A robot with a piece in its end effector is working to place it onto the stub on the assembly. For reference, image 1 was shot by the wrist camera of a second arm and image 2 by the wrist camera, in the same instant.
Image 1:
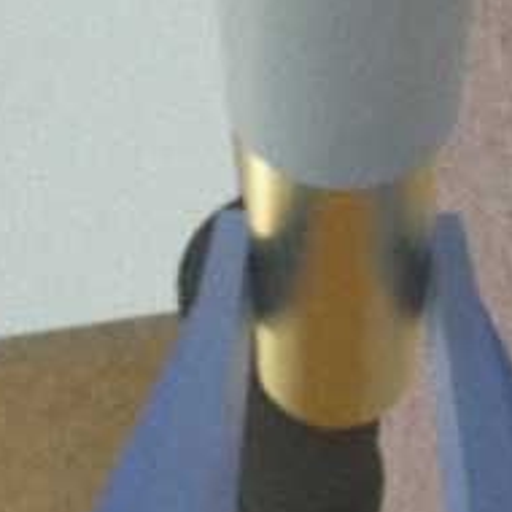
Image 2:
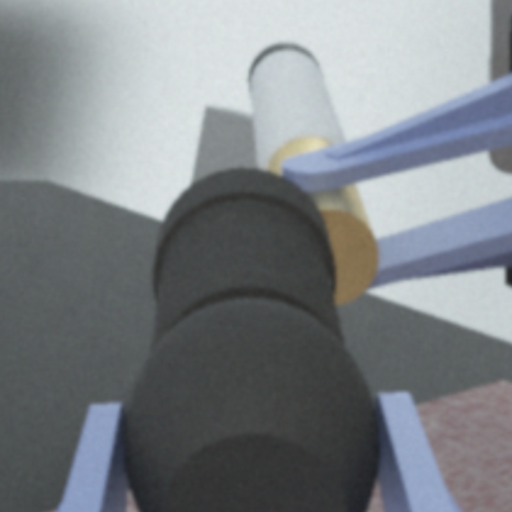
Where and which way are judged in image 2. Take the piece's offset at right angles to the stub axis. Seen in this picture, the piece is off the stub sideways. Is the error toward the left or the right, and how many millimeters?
Toward the left, 12 mm
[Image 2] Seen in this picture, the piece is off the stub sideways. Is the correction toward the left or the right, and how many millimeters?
Toward the right, 12 mm
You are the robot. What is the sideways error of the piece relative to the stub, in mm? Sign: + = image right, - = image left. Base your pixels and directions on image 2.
-12 mm
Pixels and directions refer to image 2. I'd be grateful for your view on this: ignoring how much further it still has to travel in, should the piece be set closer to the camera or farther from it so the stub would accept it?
farther
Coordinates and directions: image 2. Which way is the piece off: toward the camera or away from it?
Toward the camera, 6 mm.
